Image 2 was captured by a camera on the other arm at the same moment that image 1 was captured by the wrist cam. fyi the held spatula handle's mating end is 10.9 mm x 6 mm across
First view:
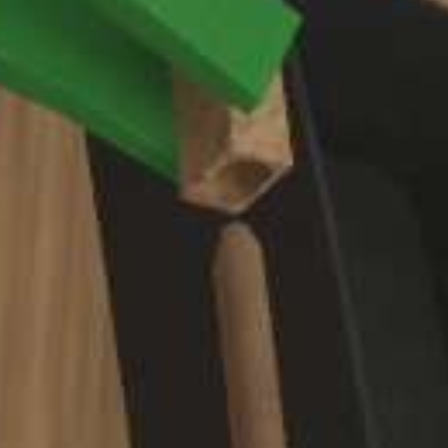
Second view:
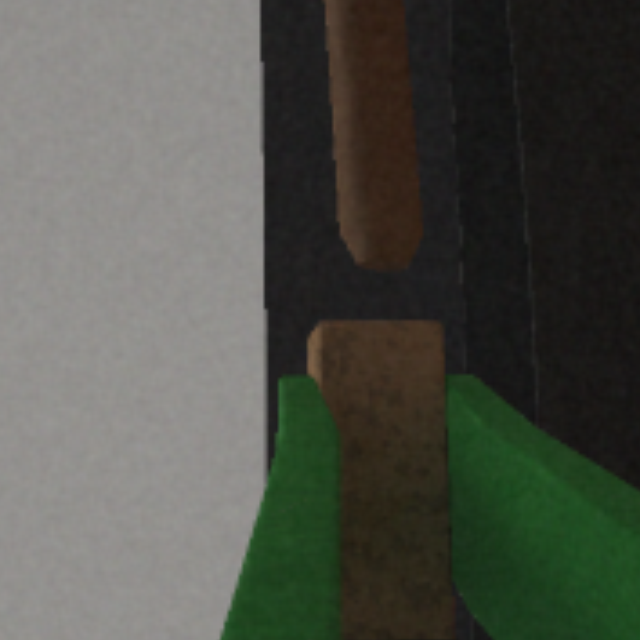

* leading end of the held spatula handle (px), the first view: (233, 234)
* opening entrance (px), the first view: (236, 183)
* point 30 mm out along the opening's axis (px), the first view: (253, 375)
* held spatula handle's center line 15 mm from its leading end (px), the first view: (245, 331)
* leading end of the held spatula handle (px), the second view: (383, 265)
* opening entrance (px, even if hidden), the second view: (373, 330)
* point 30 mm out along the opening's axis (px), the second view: (359, 89)
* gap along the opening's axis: 8 mm
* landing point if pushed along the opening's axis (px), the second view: (386, 329)
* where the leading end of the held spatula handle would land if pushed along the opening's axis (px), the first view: (229, 188)
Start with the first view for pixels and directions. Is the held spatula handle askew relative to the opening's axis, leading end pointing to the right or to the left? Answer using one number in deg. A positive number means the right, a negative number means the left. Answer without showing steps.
-2
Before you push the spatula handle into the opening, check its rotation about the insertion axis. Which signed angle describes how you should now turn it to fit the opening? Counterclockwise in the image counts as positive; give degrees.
-26°
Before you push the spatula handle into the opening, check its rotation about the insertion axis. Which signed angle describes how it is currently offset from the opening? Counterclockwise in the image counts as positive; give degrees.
+26°
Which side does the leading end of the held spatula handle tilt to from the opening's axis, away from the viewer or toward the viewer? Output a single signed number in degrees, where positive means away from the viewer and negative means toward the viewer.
-1
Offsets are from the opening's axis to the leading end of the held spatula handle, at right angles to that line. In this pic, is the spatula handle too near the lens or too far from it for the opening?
Too far
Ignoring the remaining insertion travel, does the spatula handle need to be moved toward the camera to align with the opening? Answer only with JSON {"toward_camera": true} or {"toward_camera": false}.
{"toward_camera": true}
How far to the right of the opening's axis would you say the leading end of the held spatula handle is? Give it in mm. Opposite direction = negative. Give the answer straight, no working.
-1
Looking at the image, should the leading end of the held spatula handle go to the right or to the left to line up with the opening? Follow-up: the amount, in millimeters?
right, 1 mm
